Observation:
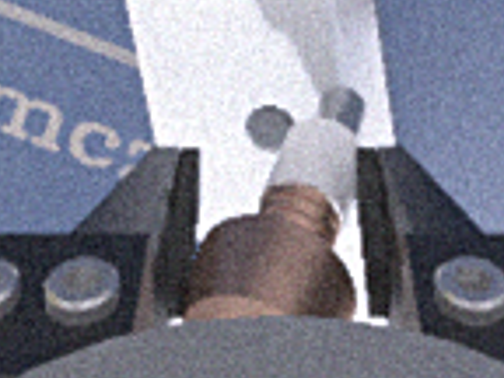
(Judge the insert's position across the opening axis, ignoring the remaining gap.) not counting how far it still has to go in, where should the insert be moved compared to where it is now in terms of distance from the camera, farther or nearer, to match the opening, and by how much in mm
farther, 6.0 mm
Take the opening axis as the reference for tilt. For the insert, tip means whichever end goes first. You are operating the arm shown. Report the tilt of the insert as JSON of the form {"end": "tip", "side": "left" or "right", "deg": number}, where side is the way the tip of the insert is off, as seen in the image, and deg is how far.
{"end": "tip", "side": "right", "deg": 10}
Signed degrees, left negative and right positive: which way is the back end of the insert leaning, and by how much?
-10°
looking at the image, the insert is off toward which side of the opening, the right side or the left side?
the right side
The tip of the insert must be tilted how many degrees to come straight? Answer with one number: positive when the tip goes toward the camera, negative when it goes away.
-6°
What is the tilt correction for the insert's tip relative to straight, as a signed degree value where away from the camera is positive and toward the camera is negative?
+6°
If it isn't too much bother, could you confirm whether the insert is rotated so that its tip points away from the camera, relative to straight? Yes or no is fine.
No
